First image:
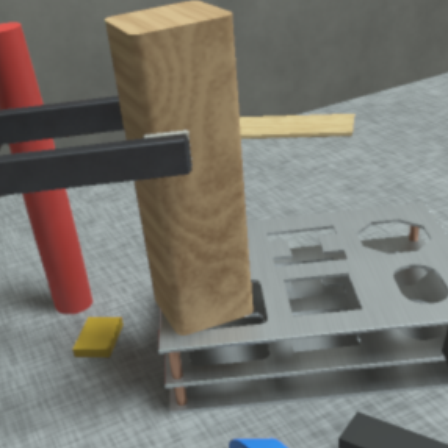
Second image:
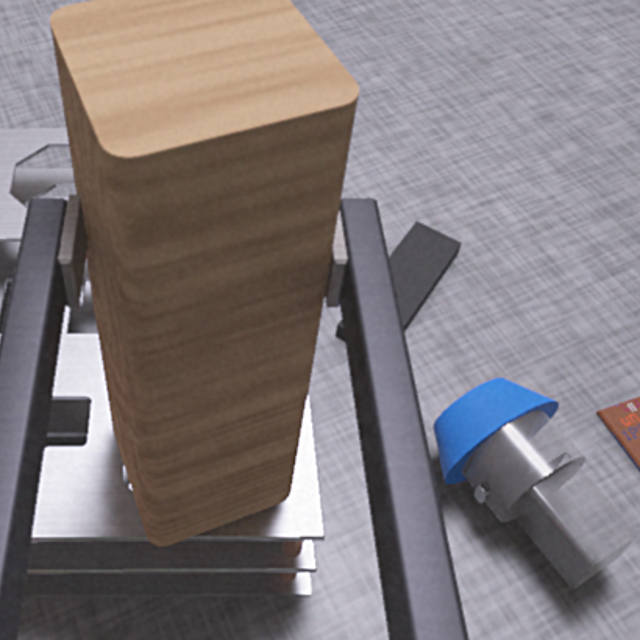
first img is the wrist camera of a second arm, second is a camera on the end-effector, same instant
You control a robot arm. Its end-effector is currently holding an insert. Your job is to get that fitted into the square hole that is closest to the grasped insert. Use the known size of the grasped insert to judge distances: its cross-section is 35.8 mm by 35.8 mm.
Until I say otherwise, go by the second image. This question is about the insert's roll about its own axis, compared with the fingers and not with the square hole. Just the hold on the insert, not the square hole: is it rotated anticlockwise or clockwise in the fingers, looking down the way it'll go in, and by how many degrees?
Anticlockwise, 20°

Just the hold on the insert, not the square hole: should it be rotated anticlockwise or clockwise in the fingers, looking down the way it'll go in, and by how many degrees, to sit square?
Clockwise, 20°

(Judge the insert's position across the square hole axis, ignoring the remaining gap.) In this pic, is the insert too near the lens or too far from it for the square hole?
Too near

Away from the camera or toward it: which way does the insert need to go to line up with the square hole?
away

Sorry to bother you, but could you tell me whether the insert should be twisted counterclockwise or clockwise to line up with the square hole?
Clockwise
